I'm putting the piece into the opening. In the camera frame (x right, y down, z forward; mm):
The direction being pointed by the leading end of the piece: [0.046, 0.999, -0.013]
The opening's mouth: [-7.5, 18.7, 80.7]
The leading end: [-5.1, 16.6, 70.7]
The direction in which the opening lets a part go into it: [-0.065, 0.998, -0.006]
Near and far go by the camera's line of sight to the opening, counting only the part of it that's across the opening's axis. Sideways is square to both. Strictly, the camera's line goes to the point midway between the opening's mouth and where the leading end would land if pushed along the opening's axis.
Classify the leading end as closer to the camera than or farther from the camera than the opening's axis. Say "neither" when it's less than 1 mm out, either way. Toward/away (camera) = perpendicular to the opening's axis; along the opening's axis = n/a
closer

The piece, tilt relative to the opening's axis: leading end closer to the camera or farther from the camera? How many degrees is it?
1° closer

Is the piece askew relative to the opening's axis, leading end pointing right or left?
right

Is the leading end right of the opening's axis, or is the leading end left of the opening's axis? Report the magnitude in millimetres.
1.6 mm right
